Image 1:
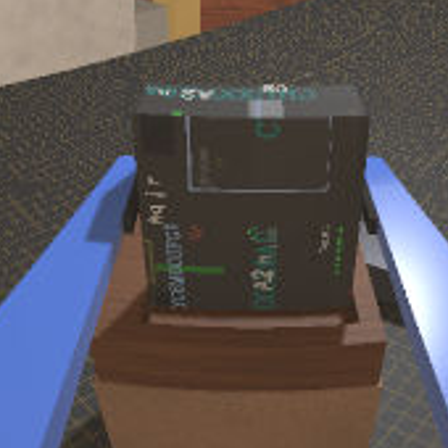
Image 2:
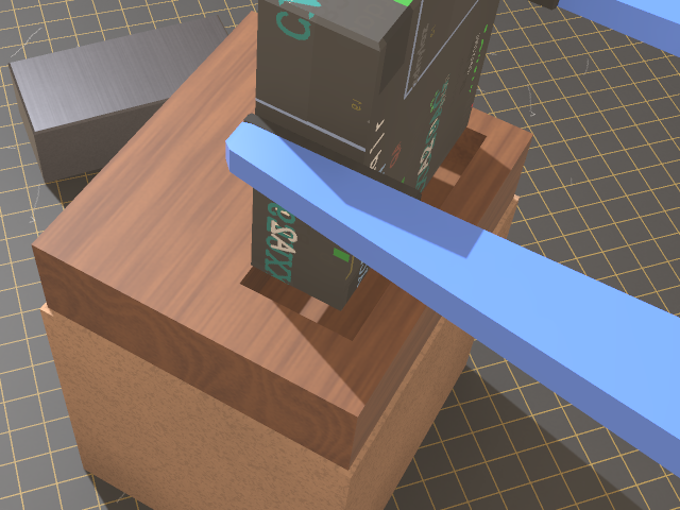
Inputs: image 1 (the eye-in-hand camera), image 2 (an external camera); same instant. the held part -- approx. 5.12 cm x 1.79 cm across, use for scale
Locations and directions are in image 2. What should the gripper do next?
It's lined up and straight, so slide it straight in.
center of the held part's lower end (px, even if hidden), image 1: (250, 289)
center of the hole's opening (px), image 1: (250, 299)
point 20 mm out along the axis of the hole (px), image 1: (249, 247)
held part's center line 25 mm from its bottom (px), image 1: (250, 222)
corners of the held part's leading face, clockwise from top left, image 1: (161, 267), (338, 268), (346, 306), (153, 305)
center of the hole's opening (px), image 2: (370, 205)
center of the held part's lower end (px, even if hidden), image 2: (365, 193)
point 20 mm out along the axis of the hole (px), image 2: (381, 132)
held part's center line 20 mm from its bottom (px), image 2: (377, 118)
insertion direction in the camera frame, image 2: [-0.07, 0.59, 0.80]
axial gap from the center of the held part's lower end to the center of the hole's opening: 3 mm
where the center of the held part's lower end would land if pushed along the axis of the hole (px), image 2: (364, 202)
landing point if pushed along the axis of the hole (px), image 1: (250, 295)
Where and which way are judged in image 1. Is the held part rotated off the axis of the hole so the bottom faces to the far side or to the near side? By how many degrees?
1° to the far side
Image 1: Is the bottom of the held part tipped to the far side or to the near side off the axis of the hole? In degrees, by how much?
1° to the far side
